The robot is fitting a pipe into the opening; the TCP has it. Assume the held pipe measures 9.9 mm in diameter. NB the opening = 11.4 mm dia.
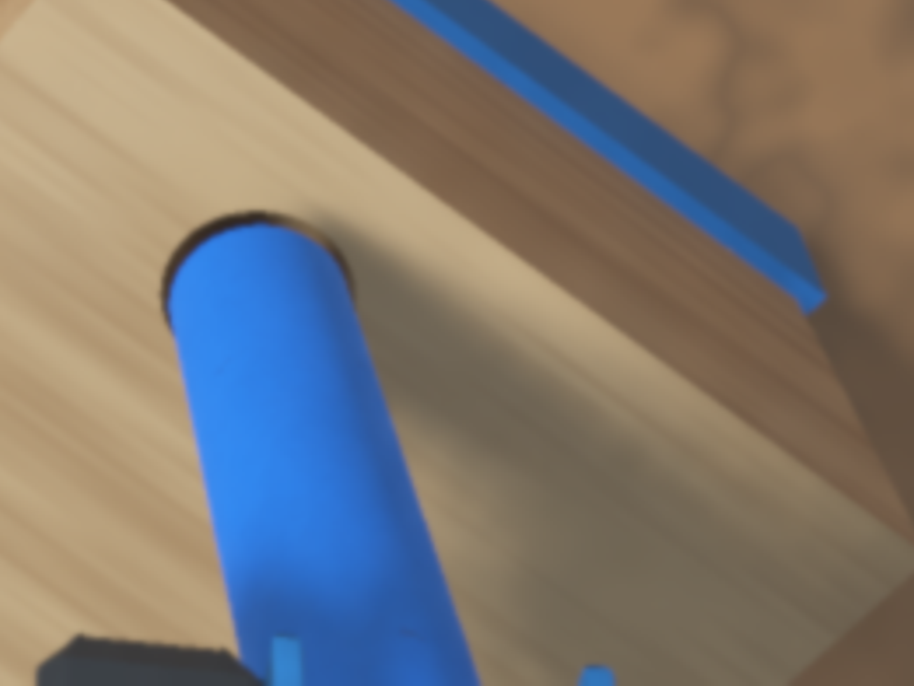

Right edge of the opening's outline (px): (355, 289)
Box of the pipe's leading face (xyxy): [170, 226, 347, 381]
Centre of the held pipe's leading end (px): (258, 304)
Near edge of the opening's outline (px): (247, 210)
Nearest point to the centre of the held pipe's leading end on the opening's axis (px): (264, 353)
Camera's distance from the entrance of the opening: 14.5 cm
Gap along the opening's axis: 5.9 mm
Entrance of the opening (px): (257, 296)
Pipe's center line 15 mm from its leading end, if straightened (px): (278, 471)

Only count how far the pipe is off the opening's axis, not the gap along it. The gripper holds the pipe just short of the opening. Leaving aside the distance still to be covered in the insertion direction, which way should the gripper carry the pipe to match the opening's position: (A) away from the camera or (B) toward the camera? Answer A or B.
A
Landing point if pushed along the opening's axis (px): (252, 248)
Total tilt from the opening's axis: 5 degrees
